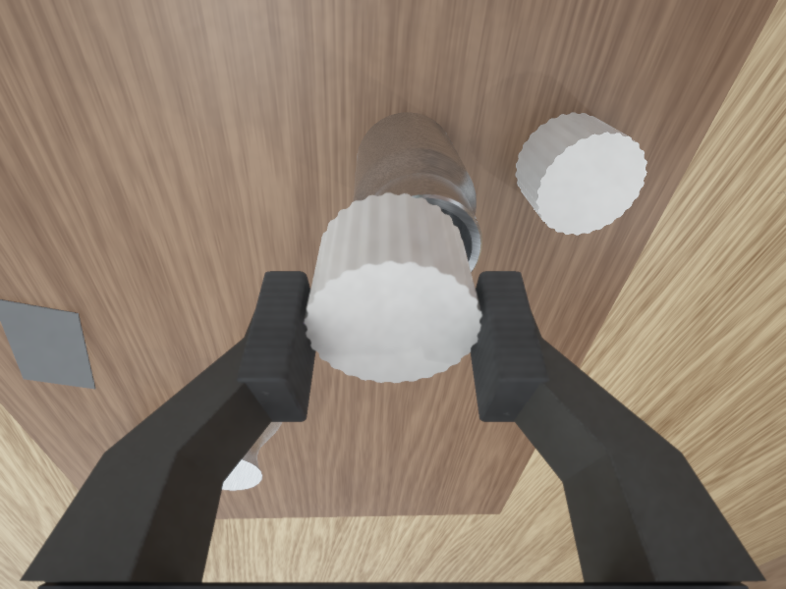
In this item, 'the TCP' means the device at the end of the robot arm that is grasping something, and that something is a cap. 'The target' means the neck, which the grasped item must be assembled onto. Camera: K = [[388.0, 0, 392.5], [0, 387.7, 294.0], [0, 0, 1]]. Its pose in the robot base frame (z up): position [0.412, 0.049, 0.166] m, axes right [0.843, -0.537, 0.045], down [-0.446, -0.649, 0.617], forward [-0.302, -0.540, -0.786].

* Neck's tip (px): (423, 252)
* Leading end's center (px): (391, 258)
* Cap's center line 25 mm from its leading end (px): (393, 321)
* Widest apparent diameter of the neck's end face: 116 px
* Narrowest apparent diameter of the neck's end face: 97 px
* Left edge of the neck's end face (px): (366, 260)
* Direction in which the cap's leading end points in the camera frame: [-0.02, -0.67, 0.74]
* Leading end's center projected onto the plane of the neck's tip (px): (391, 255)
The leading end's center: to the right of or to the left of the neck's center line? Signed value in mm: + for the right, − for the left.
-9.1
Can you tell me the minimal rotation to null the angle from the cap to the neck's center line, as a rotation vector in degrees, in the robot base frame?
[-3, 4, 0]
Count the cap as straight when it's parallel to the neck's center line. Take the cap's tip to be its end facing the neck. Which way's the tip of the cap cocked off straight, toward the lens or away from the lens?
Toward
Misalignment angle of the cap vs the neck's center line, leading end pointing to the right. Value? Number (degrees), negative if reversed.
2
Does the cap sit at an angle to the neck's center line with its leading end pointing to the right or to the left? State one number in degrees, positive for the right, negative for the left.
2
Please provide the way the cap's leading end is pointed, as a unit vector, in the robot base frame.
[0.06, 0.04, -1.00]
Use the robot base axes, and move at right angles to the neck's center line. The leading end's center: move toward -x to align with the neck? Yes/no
No
